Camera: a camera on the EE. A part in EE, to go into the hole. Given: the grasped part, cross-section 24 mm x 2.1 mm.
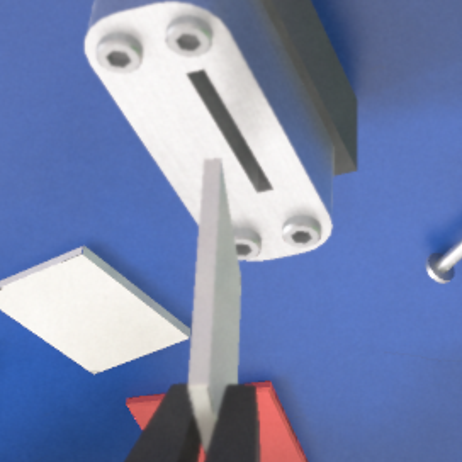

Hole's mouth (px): (232, 134)
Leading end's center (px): (223, 221)
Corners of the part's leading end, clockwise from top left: (203, 157), (221, 156), (241, 278), (225, 279)
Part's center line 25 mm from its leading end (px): (214, 391)
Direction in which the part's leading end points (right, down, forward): [-0.08, -0.70, 0.70]
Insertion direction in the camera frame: [-0.04, -0.71, 0.70]
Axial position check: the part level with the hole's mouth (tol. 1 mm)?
No
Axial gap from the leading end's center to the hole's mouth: 12 mm
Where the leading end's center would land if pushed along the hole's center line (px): (230, 151)
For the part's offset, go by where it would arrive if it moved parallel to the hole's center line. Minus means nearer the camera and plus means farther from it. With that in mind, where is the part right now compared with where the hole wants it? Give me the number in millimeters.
+3 mm
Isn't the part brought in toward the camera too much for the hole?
No
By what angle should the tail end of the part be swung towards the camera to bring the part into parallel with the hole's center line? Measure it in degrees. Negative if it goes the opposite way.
-1
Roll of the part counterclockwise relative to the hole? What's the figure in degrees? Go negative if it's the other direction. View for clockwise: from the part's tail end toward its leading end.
-16
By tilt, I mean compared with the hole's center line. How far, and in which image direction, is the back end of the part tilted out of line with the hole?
2° to the right
